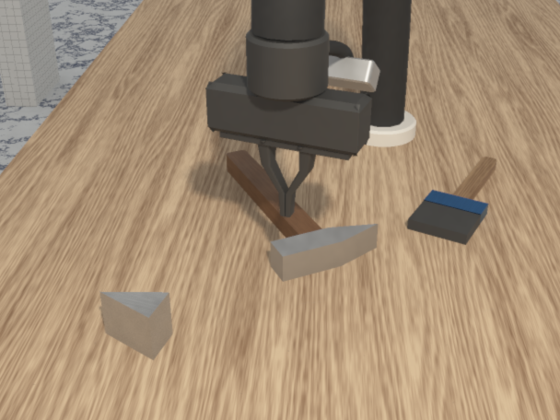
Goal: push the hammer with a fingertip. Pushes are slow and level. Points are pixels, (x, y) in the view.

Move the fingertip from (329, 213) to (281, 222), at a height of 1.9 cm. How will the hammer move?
It slides, and turns counterclockwise by about 30° (seen from above).

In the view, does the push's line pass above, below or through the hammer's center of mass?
Above it

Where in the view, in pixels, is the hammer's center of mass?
(312, 244)

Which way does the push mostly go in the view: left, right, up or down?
left
